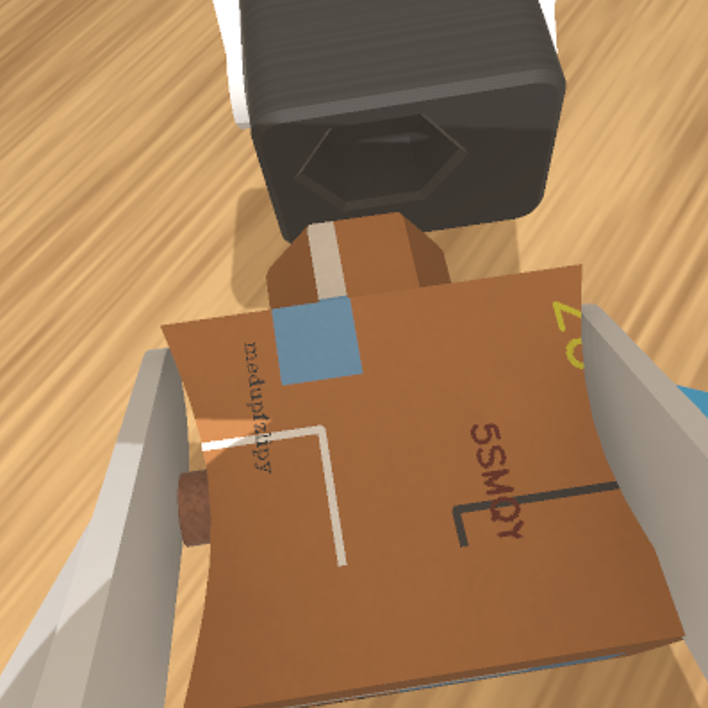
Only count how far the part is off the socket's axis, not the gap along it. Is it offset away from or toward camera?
Toward

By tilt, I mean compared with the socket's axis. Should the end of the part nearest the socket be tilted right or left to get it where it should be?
right

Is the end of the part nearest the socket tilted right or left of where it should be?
left

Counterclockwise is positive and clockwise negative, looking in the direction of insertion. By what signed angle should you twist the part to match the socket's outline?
+5°

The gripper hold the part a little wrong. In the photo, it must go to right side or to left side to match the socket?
Right side

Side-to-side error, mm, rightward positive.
-5.3 mm

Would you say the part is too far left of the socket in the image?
Yes
